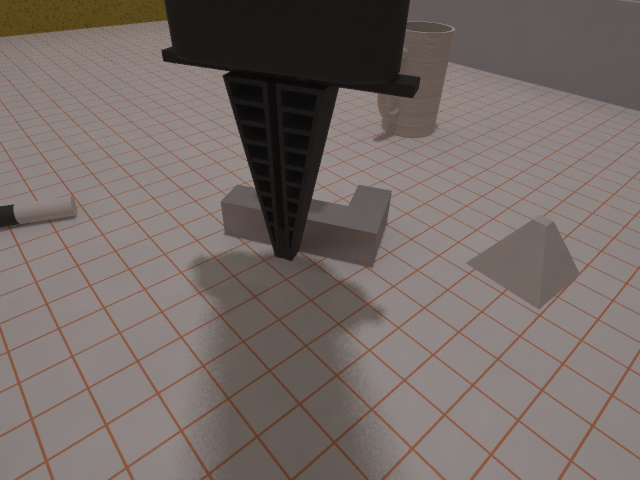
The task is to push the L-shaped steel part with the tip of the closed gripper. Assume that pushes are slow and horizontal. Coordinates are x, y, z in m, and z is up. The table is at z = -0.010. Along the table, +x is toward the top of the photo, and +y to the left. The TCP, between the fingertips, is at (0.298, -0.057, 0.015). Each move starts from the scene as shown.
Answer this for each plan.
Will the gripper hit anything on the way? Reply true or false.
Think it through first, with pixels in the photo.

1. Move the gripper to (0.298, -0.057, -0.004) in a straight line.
Path of the gripper's tip: (287, 253) to (287, 275)
Height above the table: 0.025 m to 0.006 m
Nothing is in the way.
Answer: false

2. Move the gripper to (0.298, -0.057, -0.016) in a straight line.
Path of the gripper's tip: (287, 253) to (288, 287)
Height above the table: 0.025 m to -0.006 m
After 0.026 m, a finger hits the table at (292, 277).
Answer: true
